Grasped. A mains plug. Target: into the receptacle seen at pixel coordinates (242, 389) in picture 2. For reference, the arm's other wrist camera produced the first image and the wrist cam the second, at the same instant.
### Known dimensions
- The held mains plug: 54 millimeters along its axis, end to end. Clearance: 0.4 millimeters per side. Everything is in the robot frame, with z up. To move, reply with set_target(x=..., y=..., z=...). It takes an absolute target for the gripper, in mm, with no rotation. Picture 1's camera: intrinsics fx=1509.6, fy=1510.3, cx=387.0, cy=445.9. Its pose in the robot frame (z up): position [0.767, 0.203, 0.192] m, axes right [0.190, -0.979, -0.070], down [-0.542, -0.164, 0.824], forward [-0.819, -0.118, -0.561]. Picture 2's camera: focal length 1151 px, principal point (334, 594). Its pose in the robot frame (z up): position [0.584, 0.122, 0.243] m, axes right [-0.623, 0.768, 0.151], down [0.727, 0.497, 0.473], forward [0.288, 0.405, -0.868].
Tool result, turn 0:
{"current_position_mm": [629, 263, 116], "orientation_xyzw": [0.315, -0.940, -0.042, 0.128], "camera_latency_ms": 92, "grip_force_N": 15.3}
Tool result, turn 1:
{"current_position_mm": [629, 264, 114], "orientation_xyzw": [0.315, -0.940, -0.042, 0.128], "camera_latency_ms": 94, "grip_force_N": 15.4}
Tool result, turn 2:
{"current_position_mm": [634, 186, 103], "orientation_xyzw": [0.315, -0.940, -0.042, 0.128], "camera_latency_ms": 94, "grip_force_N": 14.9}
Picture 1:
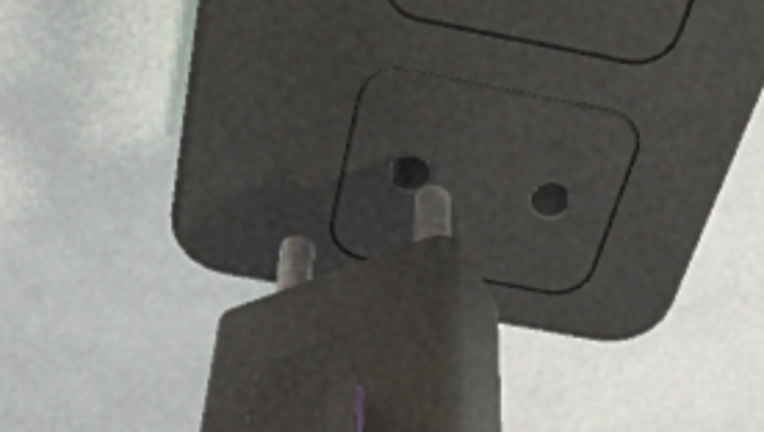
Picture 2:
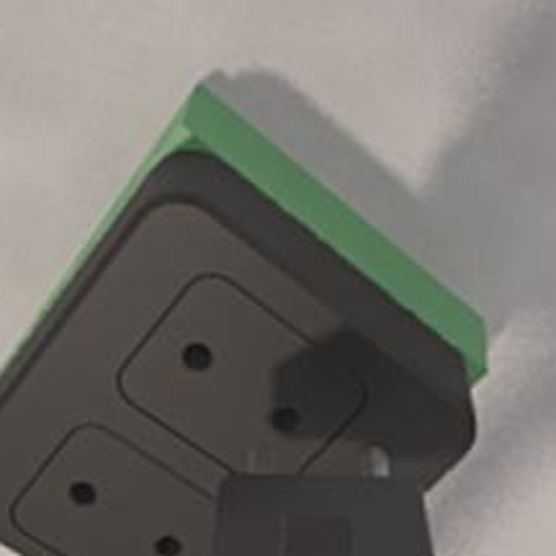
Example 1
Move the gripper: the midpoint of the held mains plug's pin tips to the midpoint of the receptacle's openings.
set_target(x=634, y=171, z=94)

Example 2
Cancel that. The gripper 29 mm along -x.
set_target(x=605, y=186, z=103)
